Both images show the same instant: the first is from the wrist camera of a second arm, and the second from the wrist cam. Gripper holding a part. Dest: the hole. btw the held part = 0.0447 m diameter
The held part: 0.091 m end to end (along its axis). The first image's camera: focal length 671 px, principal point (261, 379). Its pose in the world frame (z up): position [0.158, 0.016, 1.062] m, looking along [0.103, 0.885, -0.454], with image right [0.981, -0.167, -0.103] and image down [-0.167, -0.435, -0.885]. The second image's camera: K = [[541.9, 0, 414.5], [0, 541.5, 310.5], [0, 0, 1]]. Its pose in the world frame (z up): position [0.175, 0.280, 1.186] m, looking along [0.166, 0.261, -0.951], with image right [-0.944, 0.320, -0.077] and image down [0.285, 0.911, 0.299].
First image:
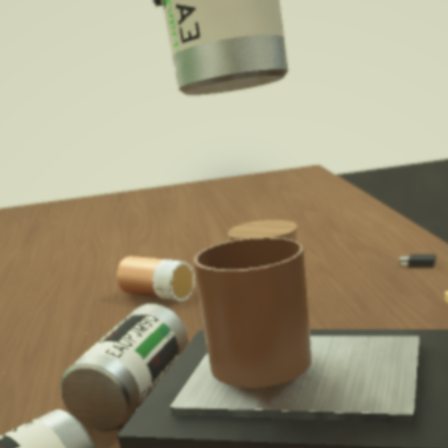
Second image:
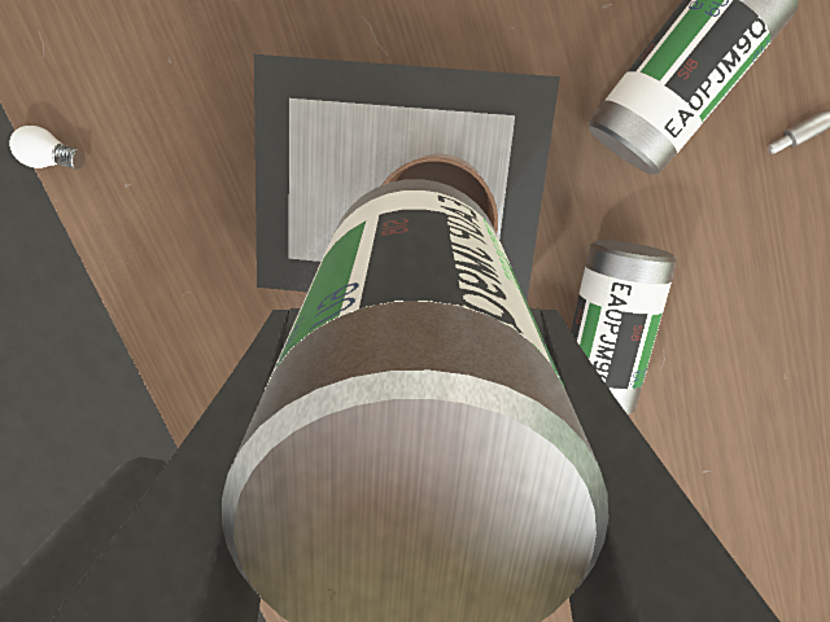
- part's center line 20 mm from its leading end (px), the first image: (225, 31)
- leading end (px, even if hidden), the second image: (414, 262)

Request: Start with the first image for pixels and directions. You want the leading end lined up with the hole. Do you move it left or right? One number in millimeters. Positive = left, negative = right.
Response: +2.0

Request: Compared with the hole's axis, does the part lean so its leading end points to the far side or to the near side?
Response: near side

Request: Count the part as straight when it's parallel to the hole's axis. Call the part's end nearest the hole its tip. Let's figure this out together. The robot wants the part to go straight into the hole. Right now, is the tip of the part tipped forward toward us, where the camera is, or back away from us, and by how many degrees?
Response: Forward toward us, 9 degrees.
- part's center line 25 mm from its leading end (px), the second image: (414, 301)
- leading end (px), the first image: (234, 86)
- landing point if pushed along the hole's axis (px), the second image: (428, 224)
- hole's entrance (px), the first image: (248, 252)
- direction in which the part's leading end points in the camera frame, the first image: [0.15, 0.94, 0.31]
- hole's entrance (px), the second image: (433, 223)

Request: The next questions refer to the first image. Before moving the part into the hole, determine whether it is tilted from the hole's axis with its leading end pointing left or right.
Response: right
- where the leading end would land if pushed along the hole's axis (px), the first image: (252, 252)
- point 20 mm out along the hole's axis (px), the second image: (431, 232)
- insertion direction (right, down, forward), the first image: [0.10, 0.88, 0.45]
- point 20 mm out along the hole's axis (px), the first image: (243, 207)
